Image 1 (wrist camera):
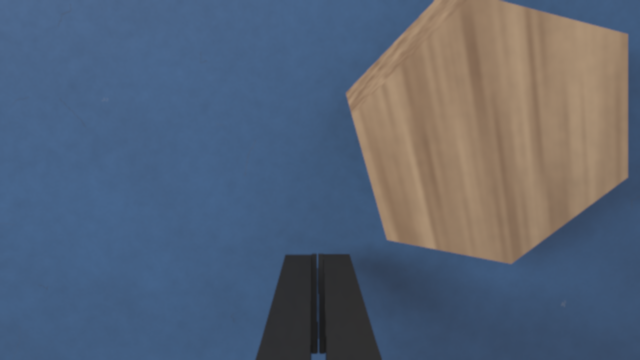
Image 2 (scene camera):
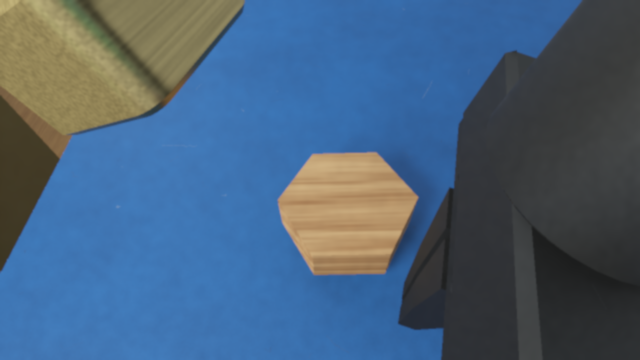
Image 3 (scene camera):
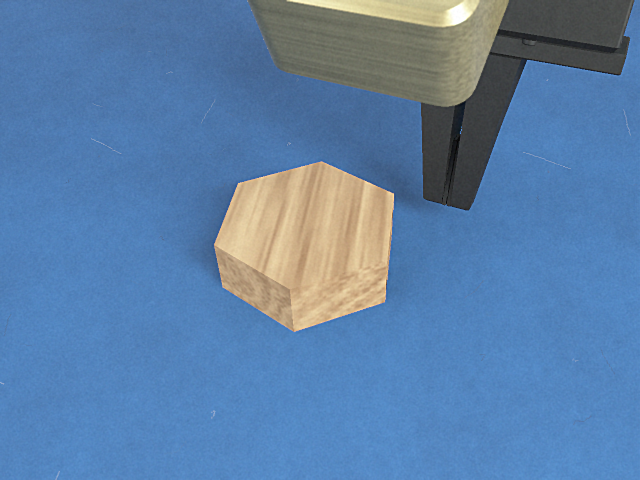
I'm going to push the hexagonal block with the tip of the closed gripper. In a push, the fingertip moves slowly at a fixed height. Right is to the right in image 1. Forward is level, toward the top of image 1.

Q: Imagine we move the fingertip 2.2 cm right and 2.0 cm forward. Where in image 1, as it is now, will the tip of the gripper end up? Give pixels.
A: (403, 197)

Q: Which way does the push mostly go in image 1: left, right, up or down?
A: right

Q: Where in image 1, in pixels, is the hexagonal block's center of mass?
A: (478, 132)

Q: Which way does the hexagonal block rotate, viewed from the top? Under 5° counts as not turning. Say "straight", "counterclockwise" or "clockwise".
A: straight
